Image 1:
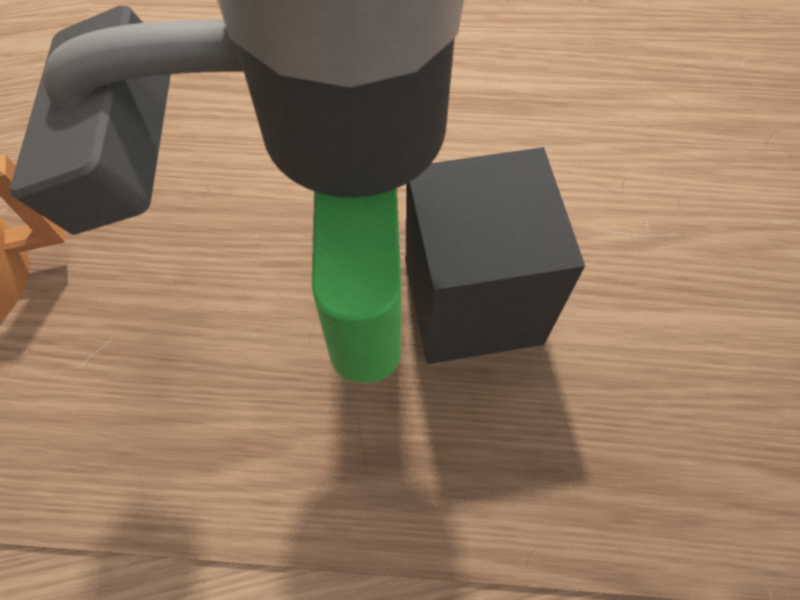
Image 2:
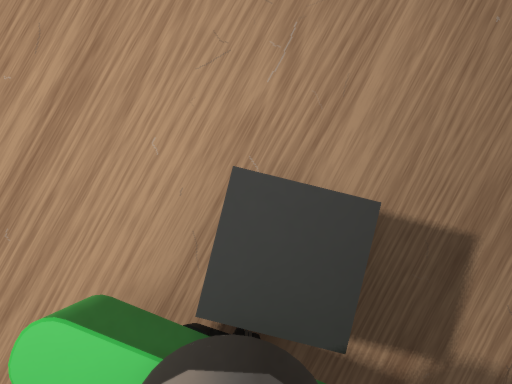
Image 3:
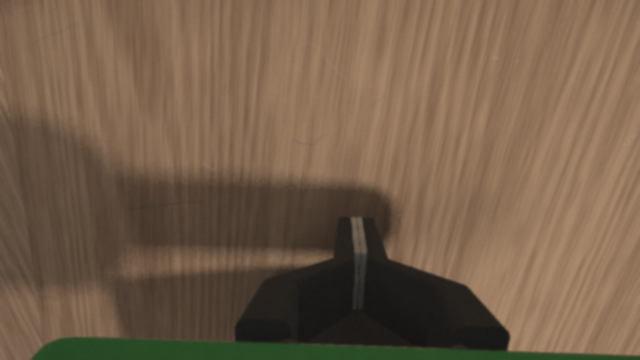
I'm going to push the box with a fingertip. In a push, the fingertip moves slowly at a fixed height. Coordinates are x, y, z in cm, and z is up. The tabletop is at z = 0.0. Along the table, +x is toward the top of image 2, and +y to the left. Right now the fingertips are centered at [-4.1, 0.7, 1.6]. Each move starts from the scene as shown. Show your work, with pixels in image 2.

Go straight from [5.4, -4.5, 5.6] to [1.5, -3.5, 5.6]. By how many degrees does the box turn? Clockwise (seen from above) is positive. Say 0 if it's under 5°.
Center of mass: [284, 253]
Path: [357, 151] to [335, 240]
Looking along the push, its line passes 2.0 cm left of the center of mass.
Pushing on the left turns it clockwise.
Answer: 23

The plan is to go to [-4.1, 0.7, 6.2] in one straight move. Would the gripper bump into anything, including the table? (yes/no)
Path of the gripper's tip: [241, 349] to [238, 373]
Height above the table: 1.6 cm to 6.2 cm
Nothing is in the way.
Answer: no
